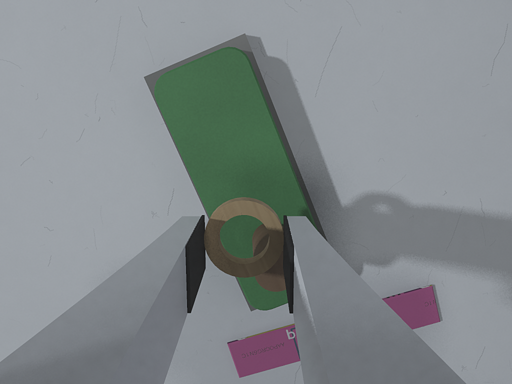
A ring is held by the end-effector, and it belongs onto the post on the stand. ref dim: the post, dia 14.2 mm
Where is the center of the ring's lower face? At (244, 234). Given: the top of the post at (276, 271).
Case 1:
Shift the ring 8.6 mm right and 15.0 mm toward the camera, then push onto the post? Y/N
No. That move goes the wrong way. Tilt the ring's rear end 3° away from the camera, pivoting on its leading end. Shift the ring 8.6 mm right and 15.0 mm away from the camera. Then push it straight on.
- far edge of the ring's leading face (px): (248, 271)
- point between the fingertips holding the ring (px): (244, 241)
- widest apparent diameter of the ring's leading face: 77 px
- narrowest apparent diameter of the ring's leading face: 74 px
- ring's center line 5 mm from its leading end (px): (243, 239)
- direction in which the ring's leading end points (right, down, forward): [0.01, -0.18, 0.98]
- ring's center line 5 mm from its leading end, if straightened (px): (244, 240)
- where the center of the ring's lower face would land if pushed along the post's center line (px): (244, 229)
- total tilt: 4°
